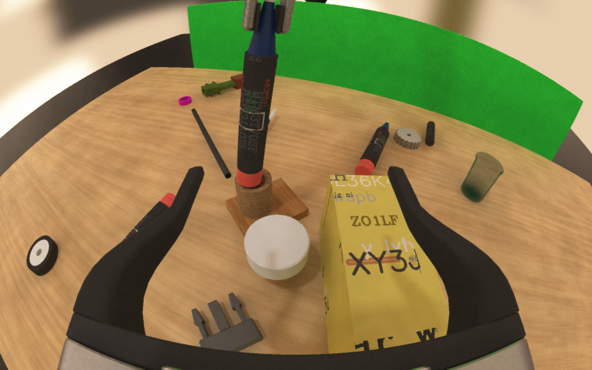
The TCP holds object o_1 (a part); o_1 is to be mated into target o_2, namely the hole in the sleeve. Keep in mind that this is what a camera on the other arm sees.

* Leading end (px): (249,179)
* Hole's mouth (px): (253,178)
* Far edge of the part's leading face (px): (248,172)
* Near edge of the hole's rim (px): (254,187)
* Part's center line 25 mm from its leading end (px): (251,151)
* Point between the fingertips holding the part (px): (264,31)
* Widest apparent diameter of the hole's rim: 25 px
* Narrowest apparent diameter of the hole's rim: 17 px
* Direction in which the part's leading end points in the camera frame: [-0.17, 0.73, 0.66]
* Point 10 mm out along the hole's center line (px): (252,168)
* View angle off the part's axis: 48.5 degrees
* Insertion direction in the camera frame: [-0.04, 0.71, 0.70]
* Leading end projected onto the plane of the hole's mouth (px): (249,182)
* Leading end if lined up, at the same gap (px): (252,175)

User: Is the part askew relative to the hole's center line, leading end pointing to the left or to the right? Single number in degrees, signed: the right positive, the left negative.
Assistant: -8.0

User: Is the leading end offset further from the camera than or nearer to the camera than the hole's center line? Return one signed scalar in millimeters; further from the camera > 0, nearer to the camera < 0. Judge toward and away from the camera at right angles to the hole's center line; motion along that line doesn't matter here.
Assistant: -4

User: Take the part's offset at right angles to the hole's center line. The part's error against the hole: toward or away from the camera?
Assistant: Toward
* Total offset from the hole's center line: 5 mm
